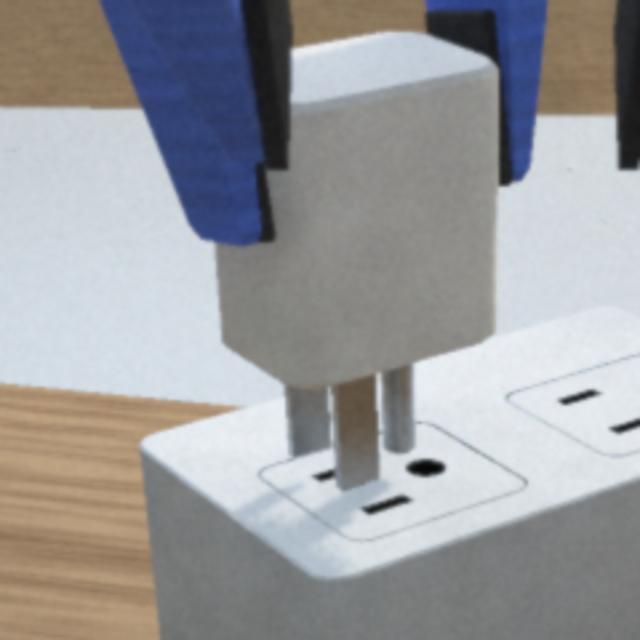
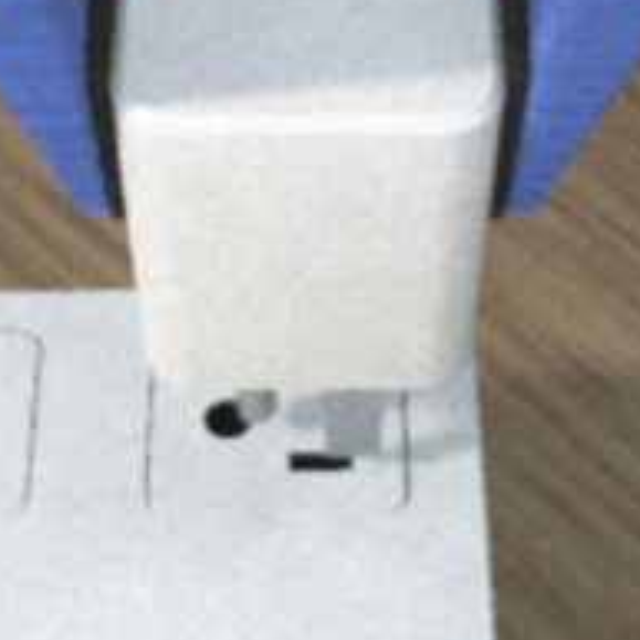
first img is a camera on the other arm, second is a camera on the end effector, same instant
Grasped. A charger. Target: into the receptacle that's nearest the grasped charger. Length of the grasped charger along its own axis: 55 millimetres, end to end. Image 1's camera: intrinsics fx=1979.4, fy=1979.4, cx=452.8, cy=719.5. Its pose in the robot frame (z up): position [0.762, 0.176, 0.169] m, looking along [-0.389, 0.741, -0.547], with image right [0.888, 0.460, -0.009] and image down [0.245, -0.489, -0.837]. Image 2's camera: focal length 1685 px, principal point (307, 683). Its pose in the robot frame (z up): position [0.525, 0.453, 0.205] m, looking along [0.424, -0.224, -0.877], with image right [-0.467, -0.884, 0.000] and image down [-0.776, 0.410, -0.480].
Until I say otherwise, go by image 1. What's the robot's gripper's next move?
Move the charger 3.8 mm right and 0.8 mm away from the camera. Then guide it straight in.
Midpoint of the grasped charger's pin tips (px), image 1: (364, 459)
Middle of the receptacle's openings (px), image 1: (392, 478)
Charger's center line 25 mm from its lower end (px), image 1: (358, 289)
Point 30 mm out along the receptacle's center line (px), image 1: (386, 276)
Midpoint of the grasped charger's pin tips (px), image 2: (307, 409)
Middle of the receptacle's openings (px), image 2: (277, 418)
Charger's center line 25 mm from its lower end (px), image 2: (307, 260)
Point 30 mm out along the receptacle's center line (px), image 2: (272, 240)
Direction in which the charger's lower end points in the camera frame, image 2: [0.00, 0.48, 0.88]
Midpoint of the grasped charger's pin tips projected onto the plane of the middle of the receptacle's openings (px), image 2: (307, 428)
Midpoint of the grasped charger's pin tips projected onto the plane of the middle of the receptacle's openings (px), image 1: (365, 481)
